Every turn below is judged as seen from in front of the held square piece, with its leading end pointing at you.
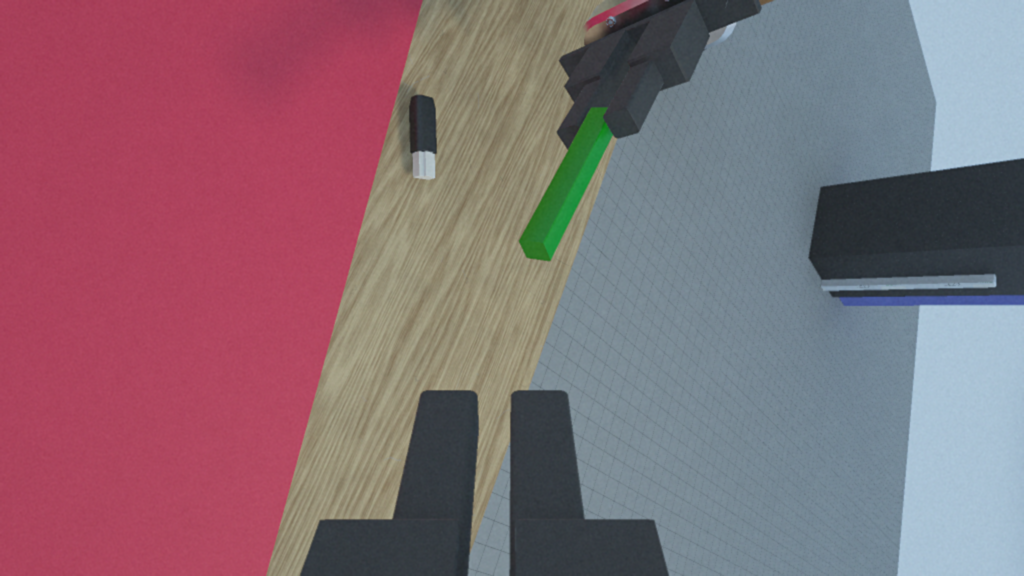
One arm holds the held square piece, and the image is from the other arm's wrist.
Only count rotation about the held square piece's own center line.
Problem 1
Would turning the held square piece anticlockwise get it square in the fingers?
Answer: Yes
